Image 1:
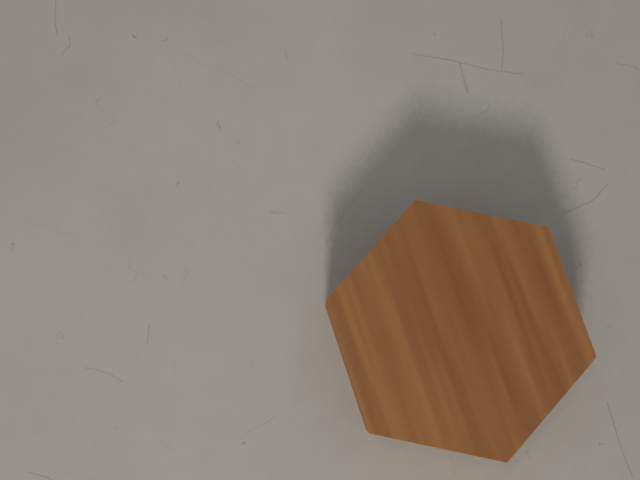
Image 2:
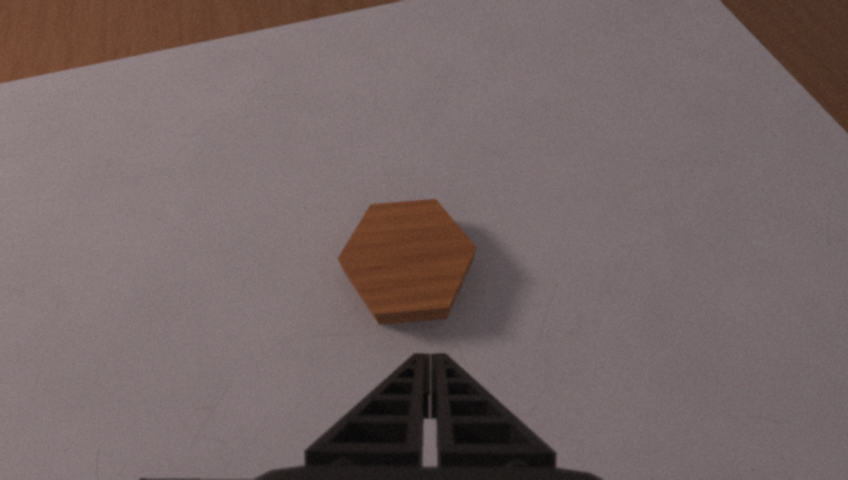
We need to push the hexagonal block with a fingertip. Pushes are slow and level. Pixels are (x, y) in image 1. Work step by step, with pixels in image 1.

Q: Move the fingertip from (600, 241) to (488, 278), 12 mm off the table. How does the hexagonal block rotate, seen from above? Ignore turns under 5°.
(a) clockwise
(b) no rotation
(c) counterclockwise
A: Center of mass: (455, 330)
Looking along the push, its line passes 13 mm right of the center of mass.
Pushing on the right turns it counterclockwise.
Answer: c
